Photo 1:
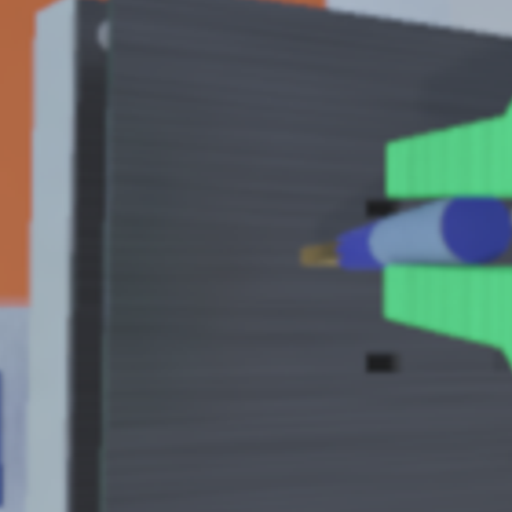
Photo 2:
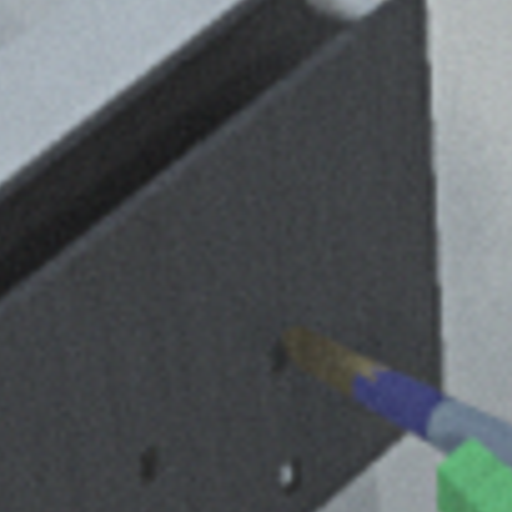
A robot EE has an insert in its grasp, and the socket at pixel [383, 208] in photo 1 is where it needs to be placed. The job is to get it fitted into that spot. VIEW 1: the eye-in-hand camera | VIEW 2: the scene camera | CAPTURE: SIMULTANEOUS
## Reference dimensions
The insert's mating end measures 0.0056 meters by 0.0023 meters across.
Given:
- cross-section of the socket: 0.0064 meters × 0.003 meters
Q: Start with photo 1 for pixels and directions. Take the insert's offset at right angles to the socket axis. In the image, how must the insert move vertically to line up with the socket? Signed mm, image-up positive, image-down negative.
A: +6.1 mm
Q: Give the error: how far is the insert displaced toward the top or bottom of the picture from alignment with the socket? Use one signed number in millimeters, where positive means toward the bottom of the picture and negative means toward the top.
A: +6.1 mm
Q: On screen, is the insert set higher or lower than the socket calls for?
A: lower
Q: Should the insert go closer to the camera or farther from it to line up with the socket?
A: Farther
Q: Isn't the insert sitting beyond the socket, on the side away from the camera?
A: No
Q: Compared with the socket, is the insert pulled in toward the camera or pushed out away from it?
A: Pulled in
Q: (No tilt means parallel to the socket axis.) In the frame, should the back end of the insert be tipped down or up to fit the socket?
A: down
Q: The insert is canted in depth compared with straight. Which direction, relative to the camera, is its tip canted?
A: Away from the camera
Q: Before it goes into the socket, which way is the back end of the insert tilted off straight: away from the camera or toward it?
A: The back end is tilted 7° toward the camera.
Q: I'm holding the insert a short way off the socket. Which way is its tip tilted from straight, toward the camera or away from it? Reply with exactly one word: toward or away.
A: away
